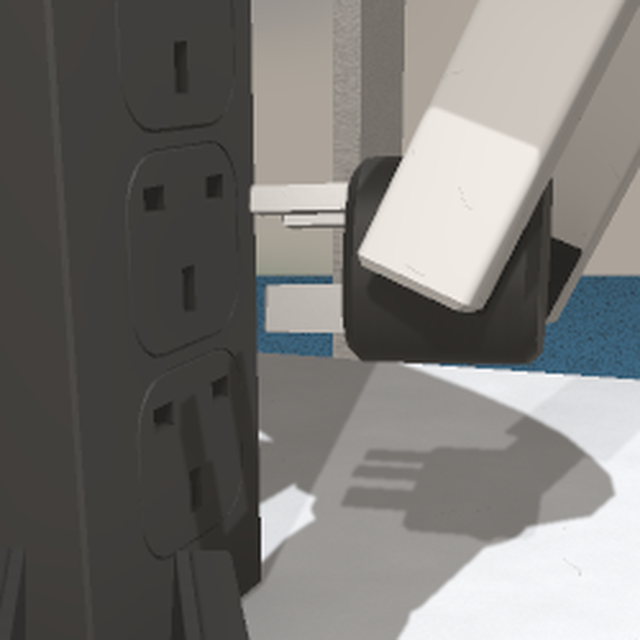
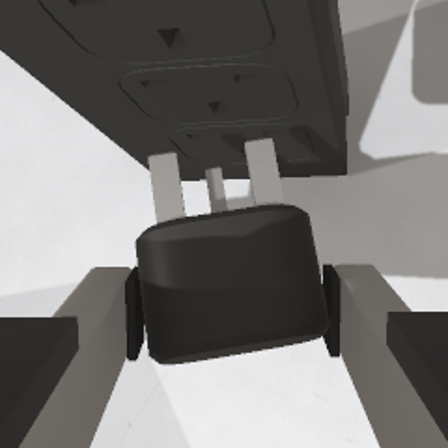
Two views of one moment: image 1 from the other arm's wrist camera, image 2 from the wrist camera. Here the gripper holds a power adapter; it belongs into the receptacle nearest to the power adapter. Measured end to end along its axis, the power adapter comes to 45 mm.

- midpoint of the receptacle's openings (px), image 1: (187, 248)
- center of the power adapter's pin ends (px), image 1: (268, 264)
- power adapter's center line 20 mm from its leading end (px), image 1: (385, 263)
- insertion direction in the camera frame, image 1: [-0.85, -0.12, 0.52]
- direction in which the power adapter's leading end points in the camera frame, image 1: [-0.93, -0.06, 0.36]
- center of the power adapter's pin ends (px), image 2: (212, 162)
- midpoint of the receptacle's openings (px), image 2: (212, 97)
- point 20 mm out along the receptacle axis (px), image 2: (209, 176)
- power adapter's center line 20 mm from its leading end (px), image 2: (224, 242)
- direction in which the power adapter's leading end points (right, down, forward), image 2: [-0.17, -0.95, 0.26]
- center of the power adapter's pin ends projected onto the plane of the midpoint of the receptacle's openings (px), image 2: (214, 101)
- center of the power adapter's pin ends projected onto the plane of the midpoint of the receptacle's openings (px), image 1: (187, 262)
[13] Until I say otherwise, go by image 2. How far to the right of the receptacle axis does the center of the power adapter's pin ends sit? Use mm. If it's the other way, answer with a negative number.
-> 0
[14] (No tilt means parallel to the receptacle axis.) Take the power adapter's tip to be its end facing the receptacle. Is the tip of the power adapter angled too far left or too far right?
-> Too far left
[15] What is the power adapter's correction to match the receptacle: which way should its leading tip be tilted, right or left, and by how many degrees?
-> Right, 10 degrees
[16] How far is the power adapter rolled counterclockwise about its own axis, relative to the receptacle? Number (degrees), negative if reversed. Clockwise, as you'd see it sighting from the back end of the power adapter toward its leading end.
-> -12
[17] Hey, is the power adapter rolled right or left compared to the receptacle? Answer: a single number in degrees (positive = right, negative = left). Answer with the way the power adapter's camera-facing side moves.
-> 12
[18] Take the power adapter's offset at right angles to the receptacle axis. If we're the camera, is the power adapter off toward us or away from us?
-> away from us
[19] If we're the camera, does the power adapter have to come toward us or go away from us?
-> toward us
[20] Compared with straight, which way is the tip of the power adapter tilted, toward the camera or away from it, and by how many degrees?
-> Away from the camera, 3°
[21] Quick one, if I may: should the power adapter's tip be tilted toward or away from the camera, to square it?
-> Toward
